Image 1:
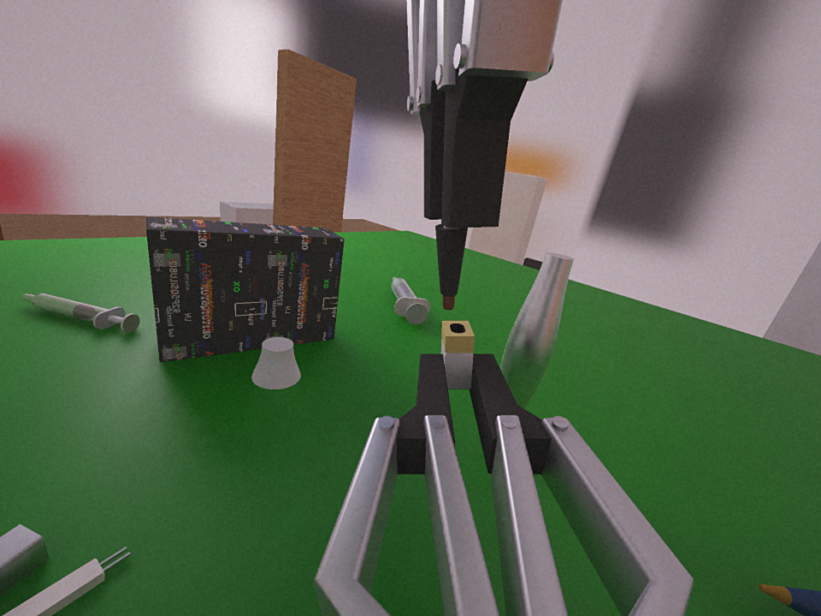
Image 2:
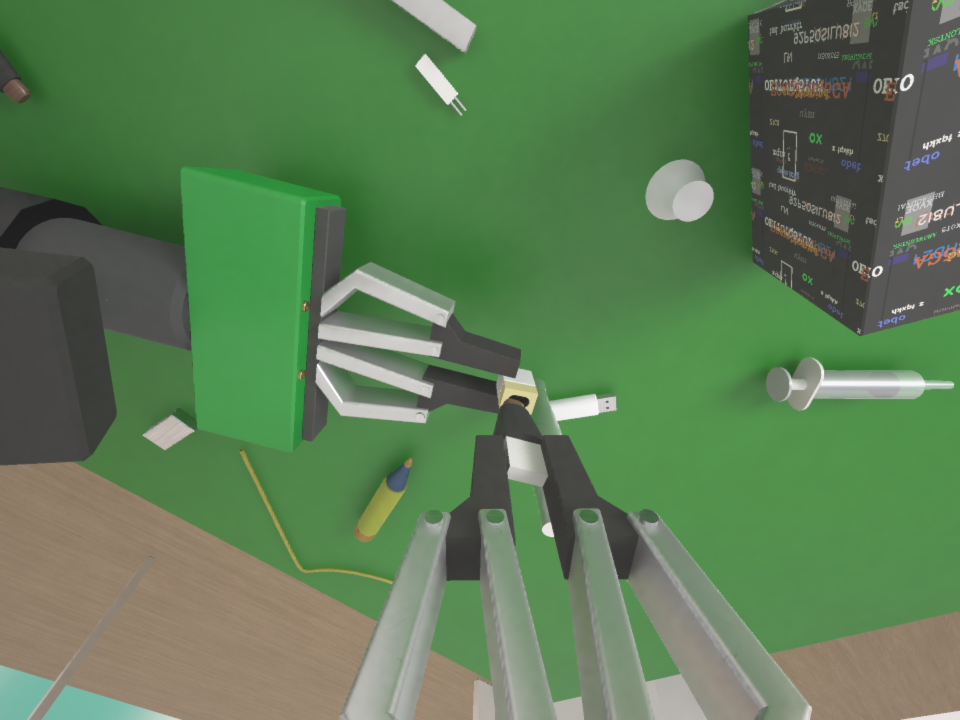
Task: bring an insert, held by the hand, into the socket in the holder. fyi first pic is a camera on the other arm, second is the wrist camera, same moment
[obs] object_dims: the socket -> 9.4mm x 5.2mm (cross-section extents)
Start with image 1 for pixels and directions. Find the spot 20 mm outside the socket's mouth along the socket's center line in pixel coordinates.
(460, 278)

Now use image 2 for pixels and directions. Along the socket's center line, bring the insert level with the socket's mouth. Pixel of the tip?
(510, 390)

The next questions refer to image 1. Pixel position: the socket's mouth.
(457, 328)

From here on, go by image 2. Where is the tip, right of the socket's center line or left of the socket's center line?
left

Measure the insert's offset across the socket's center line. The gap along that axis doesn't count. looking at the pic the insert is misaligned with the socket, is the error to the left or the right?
to the left

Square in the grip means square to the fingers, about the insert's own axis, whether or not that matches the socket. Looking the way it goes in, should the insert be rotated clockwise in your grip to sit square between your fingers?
No

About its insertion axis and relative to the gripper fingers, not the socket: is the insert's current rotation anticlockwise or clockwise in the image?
clockwise

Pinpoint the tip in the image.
(512, 403)

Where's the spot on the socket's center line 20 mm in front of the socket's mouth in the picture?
(524, 427)

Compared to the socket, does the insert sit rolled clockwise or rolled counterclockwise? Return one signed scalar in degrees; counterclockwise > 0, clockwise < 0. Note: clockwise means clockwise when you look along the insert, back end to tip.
-5

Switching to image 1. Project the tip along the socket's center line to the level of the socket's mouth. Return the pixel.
(447, 333)

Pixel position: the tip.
(448, 306)

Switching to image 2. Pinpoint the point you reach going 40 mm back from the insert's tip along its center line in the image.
(524, 467)

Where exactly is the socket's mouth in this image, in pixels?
(518, 401)

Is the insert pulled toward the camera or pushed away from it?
pulled

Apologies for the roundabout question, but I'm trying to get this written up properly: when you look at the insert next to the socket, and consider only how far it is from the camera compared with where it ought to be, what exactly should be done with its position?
Move it farther from the camera

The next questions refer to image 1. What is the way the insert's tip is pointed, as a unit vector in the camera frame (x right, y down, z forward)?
[0.00, 0.94, 0.35]

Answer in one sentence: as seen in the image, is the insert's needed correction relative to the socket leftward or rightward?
Its needed correction is rightward.

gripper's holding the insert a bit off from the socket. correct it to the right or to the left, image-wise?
to the right

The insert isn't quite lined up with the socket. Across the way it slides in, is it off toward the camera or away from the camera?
toward

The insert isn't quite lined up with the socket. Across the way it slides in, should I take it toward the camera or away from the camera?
away
